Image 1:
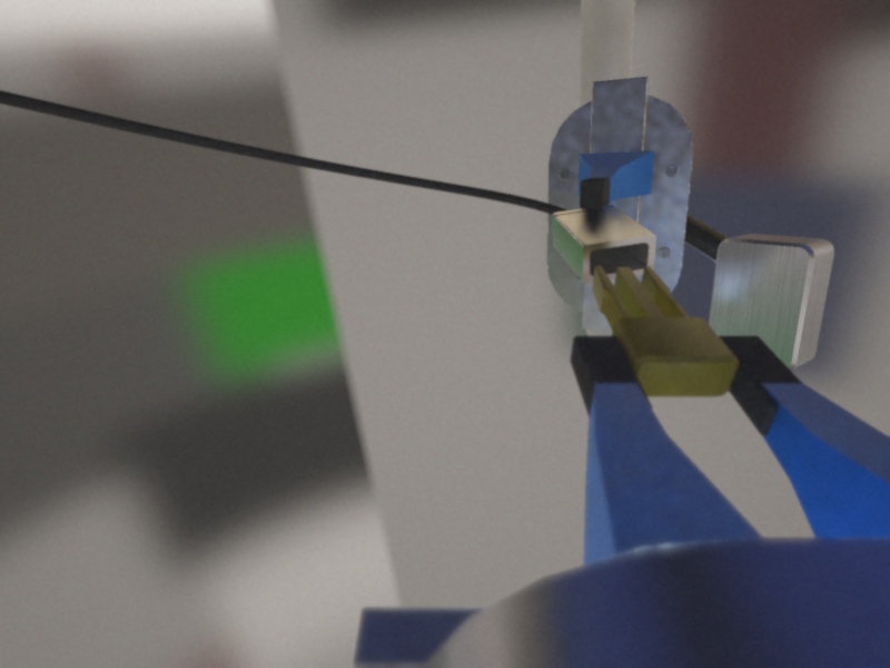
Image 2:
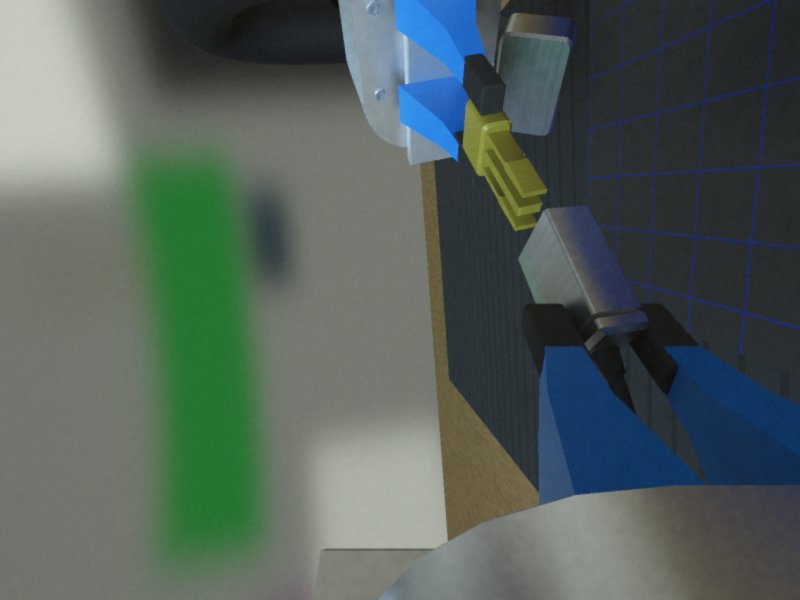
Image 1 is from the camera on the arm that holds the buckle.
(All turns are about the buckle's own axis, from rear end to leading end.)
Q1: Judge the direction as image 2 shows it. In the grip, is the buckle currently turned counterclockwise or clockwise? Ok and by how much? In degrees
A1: 0.0 degrees
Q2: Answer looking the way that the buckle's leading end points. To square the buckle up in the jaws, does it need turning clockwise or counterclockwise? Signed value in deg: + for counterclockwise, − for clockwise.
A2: 0.0
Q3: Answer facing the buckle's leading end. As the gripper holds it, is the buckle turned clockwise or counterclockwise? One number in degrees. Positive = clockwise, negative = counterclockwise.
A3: 0.0
